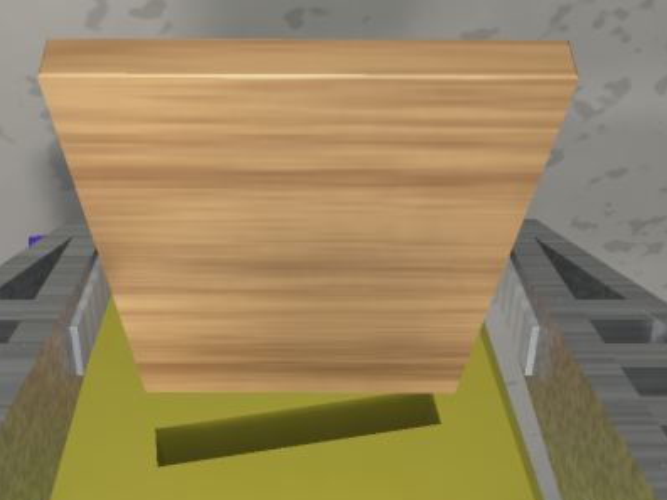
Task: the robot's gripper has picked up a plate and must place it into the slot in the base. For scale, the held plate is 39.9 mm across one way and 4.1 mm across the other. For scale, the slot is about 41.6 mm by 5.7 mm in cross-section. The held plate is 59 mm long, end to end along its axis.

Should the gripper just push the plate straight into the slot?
Not yet. Turn the plate 9 degrees anticlockwise, as seen from its rear end. Then slide it straight in.

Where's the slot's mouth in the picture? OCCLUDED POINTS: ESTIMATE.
[298, 426]

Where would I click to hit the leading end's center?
[300, 378]

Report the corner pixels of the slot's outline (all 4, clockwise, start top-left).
[155, 428], [431, 387], [441, 423], [157, 467]

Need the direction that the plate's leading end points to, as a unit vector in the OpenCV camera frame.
[0.00, 0.59, 0.81]

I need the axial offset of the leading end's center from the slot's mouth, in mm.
17 mm

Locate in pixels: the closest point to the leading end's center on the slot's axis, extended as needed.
[299, 375]

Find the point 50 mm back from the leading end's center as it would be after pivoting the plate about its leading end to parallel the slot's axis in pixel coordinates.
[305, 118]

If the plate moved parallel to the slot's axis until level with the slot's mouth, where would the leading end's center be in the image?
[299, 429]
